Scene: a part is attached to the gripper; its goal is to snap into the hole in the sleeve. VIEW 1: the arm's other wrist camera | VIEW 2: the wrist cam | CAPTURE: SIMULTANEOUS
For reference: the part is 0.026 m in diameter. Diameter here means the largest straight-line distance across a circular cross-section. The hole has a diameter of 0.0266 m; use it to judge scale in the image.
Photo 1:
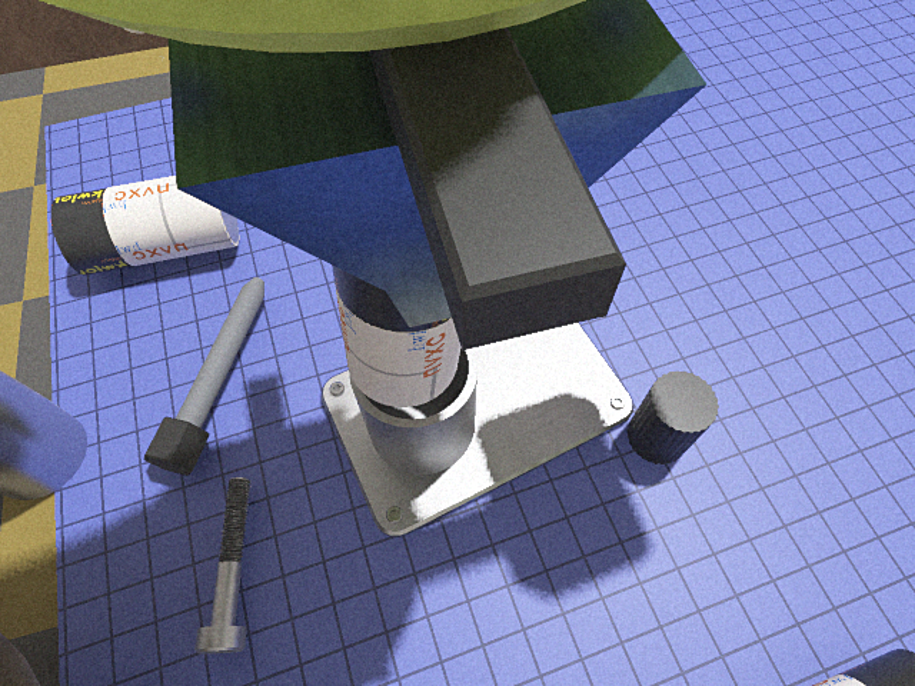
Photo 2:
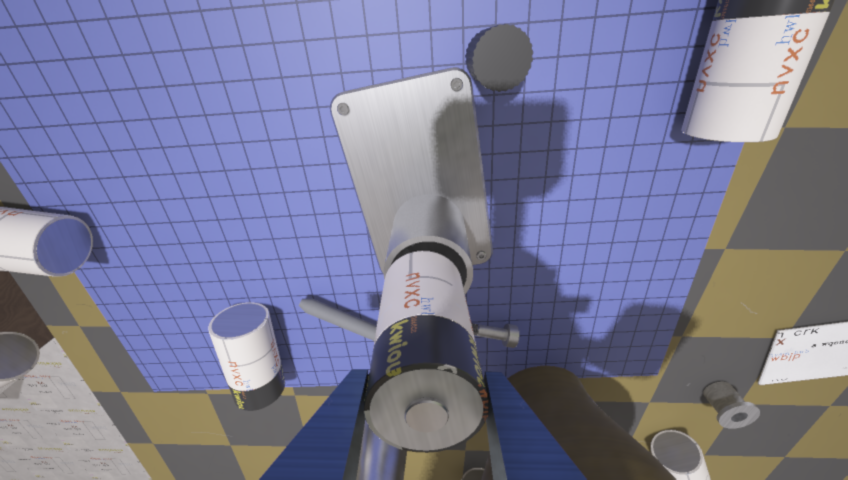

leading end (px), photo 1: (402, 356)
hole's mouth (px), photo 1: (413, 367)
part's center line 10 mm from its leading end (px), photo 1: (403, 335)
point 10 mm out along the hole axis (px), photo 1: (410, 347)
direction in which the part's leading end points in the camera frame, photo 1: [-0.09, 0.48, 0.87]
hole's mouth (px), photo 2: (428, 275)
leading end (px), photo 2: (422, 285)
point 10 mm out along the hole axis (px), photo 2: (428, 293)
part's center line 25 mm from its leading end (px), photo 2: (424, 333)
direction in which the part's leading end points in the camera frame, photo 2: [-0.02, -0.41, 0.91]
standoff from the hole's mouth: 3 mm
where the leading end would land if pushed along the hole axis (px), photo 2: (423, 279)
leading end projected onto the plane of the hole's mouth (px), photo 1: (404, 363)
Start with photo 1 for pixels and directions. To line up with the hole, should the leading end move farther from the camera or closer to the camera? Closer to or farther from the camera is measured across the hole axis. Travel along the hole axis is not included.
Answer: closer
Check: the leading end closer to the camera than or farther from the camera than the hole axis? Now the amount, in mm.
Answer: 2 mm farther
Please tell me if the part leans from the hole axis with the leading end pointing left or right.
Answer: left
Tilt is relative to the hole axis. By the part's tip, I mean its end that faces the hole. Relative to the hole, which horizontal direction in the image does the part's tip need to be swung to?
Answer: Right
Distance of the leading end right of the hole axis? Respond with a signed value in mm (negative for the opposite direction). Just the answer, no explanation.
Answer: -2
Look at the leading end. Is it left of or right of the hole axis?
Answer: left
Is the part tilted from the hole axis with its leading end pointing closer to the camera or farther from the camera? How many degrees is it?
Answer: 2° farther
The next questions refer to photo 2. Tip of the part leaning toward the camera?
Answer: No
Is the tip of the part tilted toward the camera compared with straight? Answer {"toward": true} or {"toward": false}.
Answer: {"toward": false}
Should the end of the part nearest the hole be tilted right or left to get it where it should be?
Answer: right
